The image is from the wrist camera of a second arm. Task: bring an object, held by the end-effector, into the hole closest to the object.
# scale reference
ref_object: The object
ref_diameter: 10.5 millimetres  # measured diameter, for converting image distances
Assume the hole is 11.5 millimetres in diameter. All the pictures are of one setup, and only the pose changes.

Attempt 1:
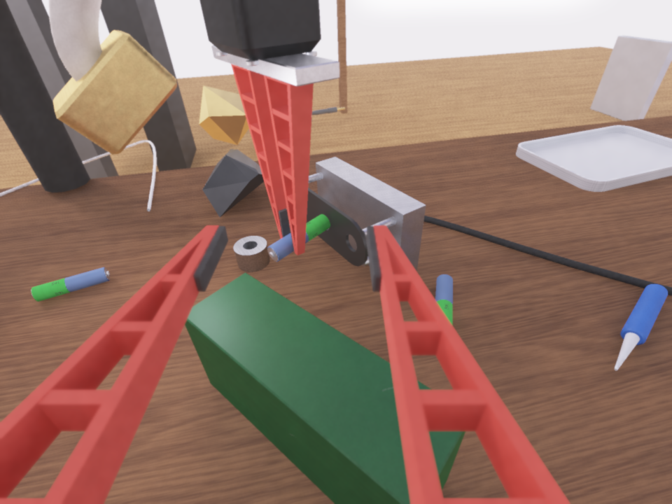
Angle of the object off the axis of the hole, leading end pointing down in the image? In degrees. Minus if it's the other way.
-9

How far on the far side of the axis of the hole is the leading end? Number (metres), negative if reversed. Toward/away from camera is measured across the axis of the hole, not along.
-0.0035

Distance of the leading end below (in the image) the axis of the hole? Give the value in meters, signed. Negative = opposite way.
-0.0005
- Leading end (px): (324,221)

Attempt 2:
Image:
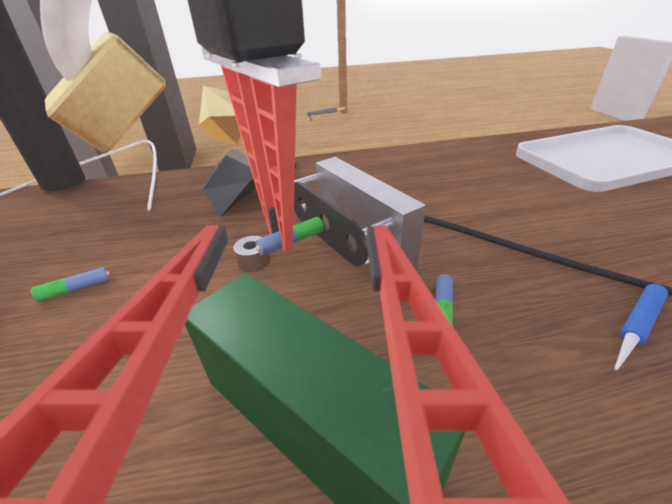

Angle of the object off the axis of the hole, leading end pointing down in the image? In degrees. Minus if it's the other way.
0

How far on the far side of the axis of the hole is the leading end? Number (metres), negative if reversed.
0.0000

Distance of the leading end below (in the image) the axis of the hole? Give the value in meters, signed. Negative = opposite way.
0.0000
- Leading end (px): (319,224)

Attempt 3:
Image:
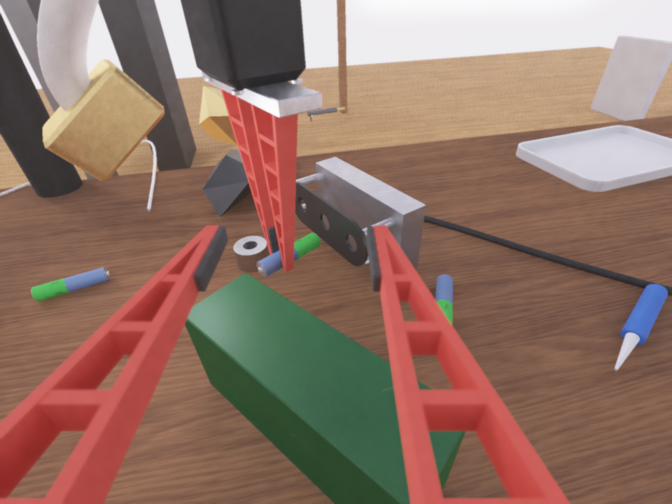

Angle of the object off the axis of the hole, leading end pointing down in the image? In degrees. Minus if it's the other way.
-5

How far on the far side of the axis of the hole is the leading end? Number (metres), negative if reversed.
0.0038

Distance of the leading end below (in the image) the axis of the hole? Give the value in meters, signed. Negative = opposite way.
0.0086
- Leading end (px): (315,239)

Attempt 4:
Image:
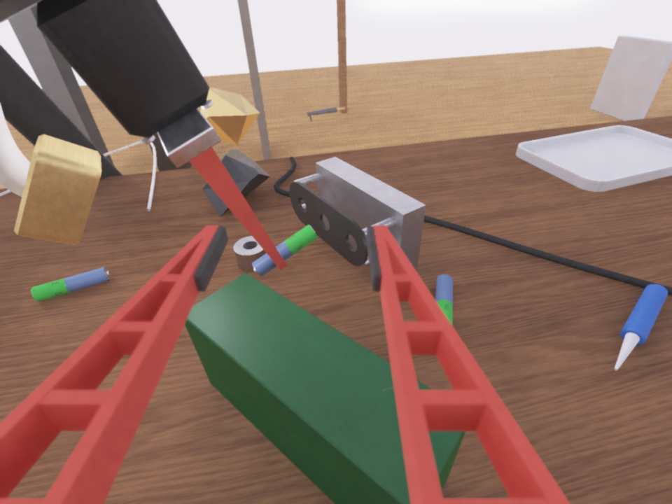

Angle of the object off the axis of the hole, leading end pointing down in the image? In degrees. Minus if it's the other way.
-12

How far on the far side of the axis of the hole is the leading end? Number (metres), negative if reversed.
-0.0023

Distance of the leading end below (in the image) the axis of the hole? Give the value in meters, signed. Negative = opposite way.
0.0028
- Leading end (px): (313,231)
